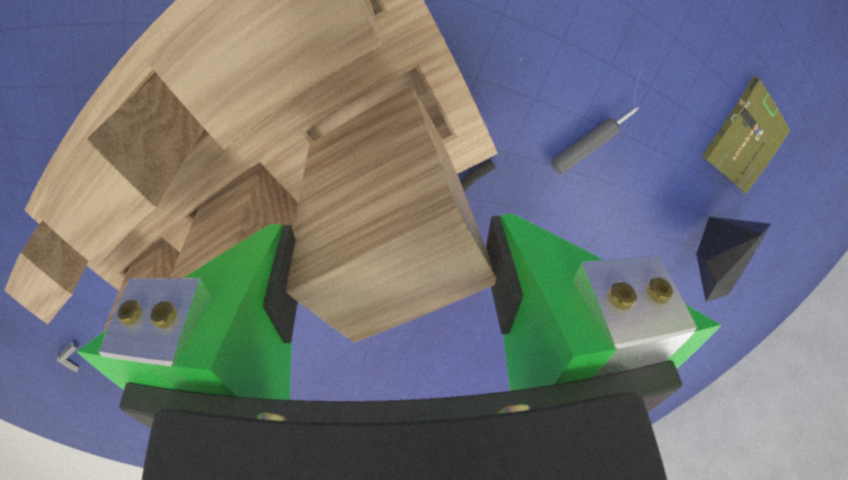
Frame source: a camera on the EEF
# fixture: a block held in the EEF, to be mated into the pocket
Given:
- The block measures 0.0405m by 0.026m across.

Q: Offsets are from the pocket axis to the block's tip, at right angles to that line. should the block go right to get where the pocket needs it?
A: yes
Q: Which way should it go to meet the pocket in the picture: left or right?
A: Right
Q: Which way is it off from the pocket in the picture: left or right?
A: Left
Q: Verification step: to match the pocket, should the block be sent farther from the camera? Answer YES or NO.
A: NO
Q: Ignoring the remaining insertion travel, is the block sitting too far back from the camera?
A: Yes.
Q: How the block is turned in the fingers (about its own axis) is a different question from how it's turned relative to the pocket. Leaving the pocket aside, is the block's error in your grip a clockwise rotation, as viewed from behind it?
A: No
